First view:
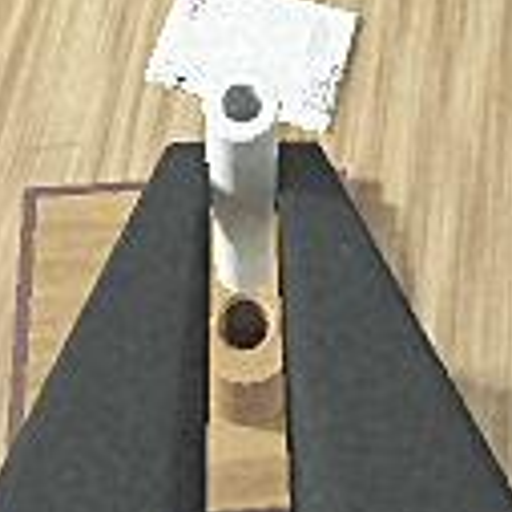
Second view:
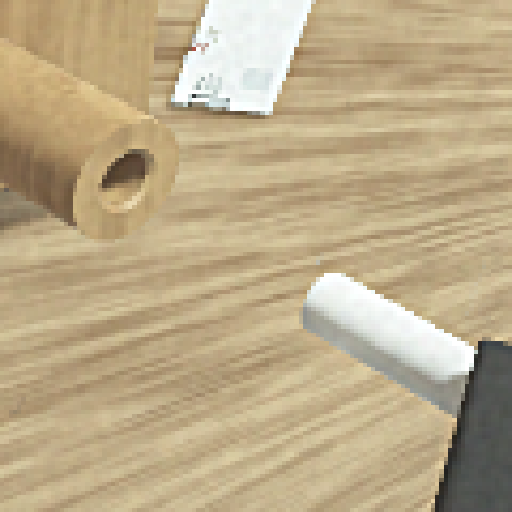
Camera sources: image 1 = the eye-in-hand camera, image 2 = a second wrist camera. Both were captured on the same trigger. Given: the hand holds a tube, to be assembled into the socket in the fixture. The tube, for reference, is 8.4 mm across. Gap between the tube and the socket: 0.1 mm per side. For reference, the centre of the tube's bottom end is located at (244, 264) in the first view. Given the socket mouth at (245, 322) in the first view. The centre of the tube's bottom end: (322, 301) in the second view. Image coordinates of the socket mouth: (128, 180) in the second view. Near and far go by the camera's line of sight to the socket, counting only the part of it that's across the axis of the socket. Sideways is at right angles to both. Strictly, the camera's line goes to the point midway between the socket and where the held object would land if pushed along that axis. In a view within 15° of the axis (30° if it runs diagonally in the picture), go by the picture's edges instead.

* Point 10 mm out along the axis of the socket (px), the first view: (245, 307)
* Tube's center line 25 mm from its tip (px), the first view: (243, 209)
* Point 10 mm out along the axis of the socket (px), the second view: (174, 207)
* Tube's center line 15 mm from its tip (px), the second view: (409, 351)
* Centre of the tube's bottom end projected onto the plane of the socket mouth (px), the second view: (119, 183)
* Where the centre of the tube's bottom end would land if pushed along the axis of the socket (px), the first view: (245, 332)
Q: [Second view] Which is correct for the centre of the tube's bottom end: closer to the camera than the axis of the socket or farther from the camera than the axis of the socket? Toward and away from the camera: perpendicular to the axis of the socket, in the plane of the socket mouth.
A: Closer
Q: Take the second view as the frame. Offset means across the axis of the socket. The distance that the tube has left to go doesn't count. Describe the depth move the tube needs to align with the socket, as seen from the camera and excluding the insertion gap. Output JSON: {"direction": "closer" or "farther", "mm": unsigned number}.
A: {"direction": "farther", "mm": 1.3}
